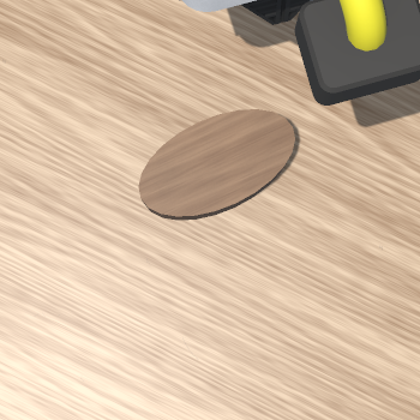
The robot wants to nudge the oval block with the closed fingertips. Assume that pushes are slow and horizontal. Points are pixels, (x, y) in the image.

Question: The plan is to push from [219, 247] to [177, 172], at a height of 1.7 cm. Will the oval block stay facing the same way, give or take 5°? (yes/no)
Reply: no

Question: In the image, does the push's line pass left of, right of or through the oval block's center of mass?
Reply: Left of it

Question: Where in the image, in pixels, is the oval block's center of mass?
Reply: [216, 165]

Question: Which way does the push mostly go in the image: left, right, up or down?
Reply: up
